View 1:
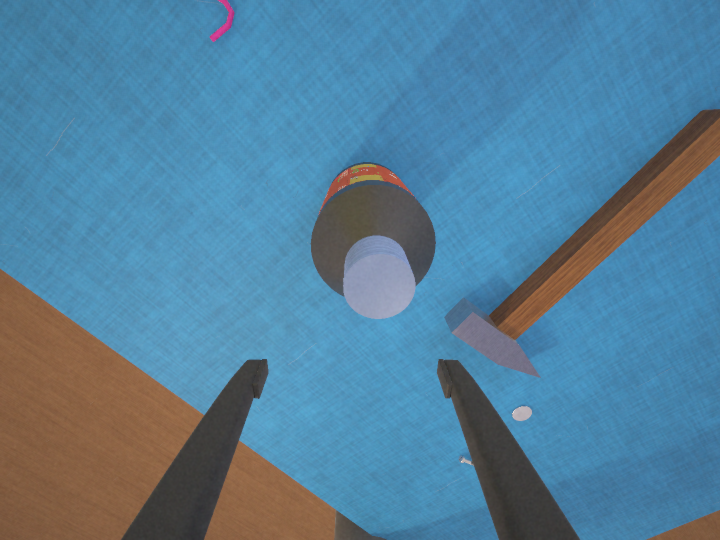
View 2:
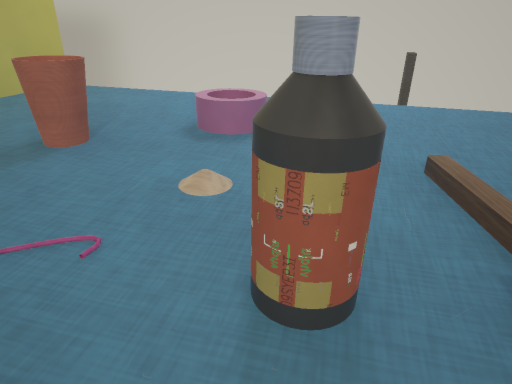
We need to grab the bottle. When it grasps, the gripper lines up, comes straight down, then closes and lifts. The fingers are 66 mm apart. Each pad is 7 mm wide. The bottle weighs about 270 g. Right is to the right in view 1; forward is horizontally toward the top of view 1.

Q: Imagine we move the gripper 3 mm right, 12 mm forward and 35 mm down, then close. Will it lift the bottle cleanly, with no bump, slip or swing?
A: No.

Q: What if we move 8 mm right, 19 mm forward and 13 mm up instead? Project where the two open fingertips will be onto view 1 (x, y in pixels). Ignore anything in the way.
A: (276, 345) and (474, 345)

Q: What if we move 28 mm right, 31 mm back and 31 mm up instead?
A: (337, 495) and (529, 494)

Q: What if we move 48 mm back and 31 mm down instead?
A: (291, 399) and (415, 399)

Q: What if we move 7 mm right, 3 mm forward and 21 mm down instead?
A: (293, 328) and (442, 328)
